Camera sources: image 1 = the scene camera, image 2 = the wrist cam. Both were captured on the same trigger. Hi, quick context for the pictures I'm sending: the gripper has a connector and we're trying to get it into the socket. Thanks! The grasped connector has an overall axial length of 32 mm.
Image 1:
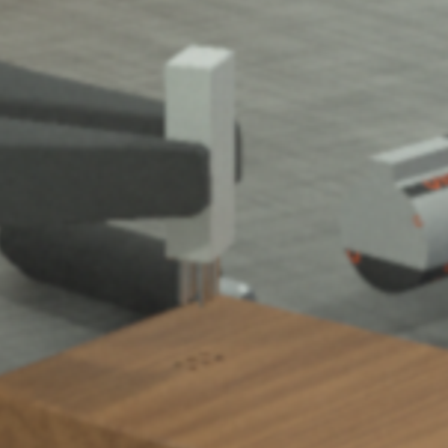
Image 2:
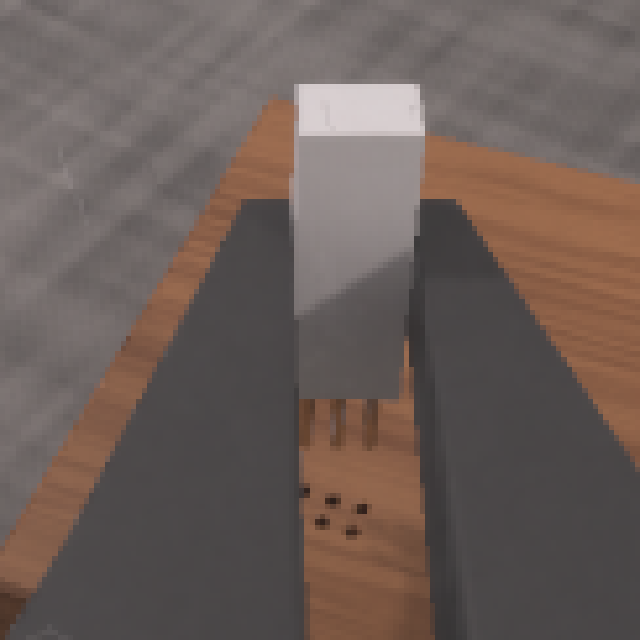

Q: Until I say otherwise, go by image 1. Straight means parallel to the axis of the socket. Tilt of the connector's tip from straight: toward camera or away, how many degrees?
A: Away, 2°
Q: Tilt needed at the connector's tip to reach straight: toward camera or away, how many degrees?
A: Toward, 2°
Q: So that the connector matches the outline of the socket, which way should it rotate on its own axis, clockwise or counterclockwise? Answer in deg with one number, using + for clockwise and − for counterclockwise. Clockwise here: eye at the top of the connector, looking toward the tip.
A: 21
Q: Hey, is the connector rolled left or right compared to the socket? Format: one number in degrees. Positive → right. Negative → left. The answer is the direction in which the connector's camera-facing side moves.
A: 21
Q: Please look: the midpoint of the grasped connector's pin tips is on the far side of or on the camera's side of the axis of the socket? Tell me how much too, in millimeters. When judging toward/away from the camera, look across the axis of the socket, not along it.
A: 1 mm to the camera's side
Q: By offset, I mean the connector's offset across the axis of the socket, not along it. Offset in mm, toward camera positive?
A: 1 mm
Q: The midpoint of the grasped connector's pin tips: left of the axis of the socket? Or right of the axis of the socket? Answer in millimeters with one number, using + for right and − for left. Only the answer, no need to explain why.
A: 1
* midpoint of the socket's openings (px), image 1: (198, 360)
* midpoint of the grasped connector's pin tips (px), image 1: (200, 299)
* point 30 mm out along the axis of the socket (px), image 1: (189, 134)
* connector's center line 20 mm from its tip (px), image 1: (200, 148)
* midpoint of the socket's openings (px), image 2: (327, 510)
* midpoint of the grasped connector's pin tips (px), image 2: (336, 433)
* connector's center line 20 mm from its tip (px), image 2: (350, 240)
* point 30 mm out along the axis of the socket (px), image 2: (340, 239)
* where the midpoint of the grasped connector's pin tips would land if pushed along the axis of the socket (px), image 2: (333, 503)
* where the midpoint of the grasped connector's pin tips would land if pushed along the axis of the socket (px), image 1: (202, 362)
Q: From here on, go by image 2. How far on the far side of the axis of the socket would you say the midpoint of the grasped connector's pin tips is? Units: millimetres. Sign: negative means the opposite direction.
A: 1
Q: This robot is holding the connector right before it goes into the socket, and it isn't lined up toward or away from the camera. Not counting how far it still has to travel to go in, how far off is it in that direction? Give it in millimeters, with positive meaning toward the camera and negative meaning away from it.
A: -1 mm
